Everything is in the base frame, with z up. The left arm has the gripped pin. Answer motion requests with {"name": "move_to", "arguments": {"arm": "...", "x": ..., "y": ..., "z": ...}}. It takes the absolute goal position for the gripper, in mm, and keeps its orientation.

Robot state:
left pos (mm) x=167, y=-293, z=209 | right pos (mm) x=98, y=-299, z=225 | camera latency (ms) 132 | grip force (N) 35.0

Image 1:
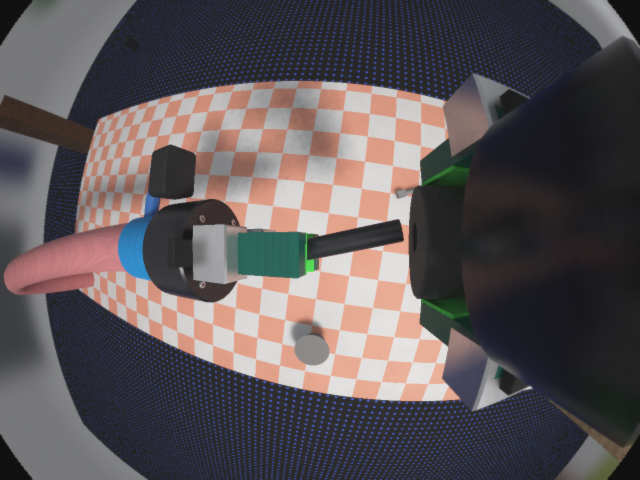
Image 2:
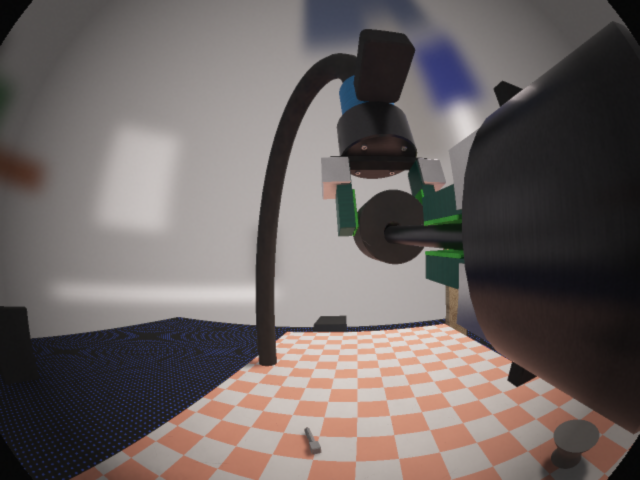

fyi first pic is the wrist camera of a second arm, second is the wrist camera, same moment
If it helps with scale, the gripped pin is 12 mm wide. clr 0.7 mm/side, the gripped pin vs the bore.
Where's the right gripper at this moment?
x=98, y=-299, z=225
